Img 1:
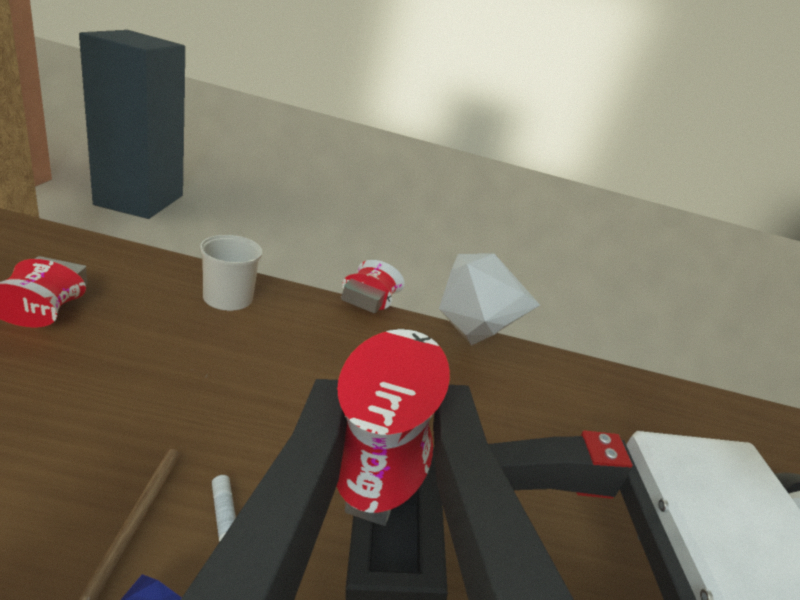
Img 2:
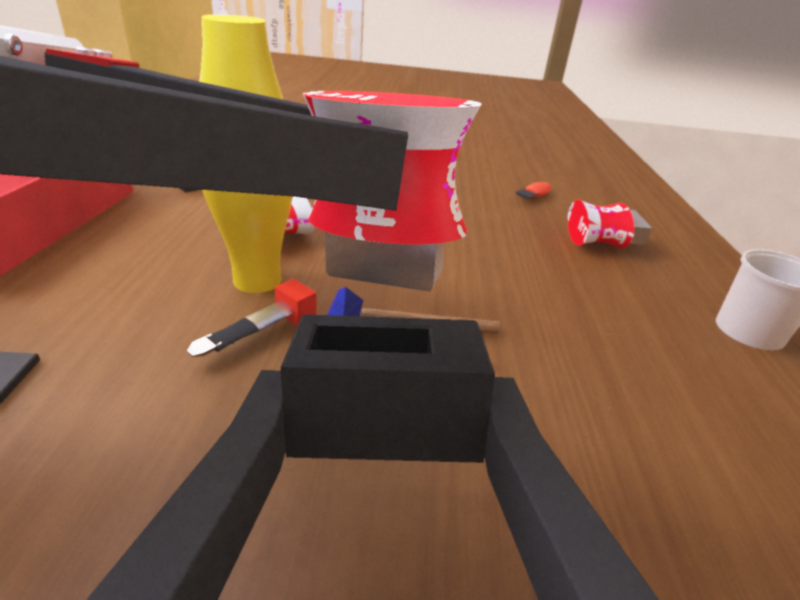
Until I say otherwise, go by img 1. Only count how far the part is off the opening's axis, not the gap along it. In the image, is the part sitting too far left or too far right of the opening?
Left

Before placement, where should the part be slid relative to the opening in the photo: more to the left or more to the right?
It should be slid more to the right.

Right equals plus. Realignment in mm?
5.8 mm

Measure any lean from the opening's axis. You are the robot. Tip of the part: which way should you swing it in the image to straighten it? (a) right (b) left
a

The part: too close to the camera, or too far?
Too far

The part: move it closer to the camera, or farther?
Closer

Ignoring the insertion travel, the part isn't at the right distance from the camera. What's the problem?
It's too far from the camera.

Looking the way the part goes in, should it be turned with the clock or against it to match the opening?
Against it

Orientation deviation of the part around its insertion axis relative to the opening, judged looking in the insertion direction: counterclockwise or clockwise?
clockwise

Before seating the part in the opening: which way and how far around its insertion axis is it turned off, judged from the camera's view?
clockwise 15.2°

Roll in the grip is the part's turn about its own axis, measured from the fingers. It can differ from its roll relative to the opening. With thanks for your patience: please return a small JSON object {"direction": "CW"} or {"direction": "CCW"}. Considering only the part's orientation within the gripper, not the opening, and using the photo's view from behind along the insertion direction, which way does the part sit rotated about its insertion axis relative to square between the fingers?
{"direction": "CW"}

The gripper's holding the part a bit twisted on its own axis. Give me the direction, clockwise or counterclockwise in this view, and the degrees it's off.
Clockwise, 15.2°
